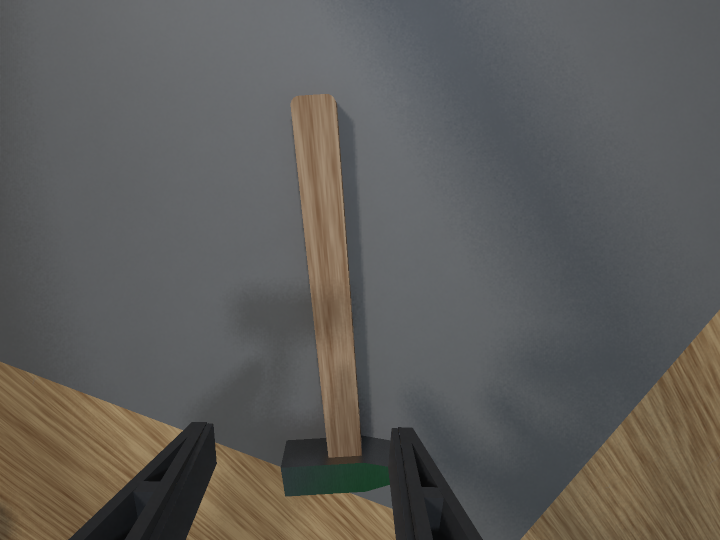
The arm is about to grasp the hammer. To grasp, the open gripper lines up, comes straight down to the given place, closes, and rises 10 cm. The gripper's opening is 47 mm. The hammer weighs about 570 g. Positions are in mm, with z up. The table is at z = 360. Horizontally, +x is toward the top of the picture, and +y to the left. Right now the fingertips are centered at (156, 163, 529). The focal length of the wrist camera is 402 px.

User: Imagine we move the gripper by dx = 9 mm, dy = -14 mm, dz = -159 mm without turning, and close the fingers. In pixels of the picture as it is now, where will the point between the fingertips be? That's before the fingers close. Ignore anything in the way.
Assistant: (353, 250)

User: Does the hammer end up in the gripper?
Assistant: No.
